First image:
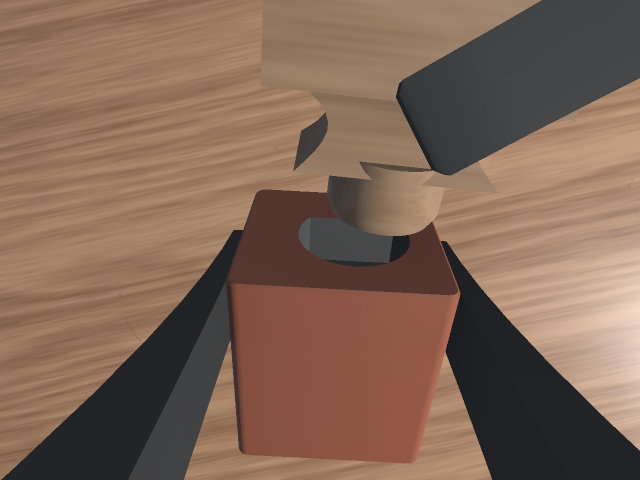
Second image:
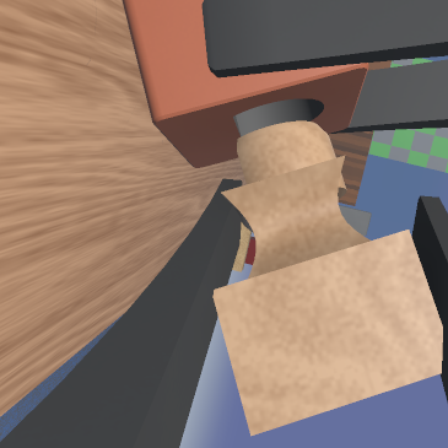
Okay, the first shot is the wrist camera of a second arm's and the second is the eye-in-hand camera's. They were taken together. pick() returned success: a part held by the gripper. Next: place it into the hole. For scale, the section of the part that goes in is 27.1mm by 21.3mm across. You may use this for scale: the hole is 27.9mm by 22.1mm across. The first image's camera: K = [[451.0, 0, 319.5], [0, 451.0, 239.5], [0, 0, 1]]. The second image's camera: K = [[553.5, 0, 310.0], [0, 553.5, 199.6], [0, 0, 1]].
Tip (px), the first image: (380, 209)
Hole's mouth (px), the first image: (354, 235)
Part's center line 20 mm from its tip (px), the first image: (395, 130)
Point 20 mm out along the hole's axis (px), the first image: (361, 159)
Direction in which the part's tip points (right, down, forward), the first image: [-0.10, 0.84, 0.54]
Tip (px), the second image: (270, 143)
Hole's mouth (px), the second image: (270, 121)
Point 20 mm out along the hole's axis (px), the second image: (291, 198)
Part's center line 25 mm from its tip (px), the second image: (301, 244)
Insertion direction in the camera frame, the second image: [-0.27, -0.95, 0.13]
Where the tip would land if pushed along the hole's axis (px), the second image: (263, 116)
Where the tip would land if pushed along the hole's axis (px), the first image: (377, 233)
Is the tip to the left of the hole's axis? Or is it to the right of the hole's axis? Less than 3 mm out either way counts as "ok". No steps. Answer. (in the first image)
Right
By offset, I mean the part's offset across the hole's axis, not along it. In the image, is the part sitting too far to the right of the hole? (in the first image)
Yes
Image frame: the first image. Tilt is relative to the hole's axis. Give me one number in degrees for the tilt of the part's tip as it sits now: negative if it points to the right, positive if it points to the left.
+3°
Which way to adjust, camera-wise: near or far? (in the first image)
Near.
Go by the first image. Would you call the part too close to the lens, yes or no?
No
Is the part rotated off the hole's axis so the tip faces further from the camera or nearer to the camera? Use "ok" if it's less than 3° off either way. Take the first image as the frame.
ok
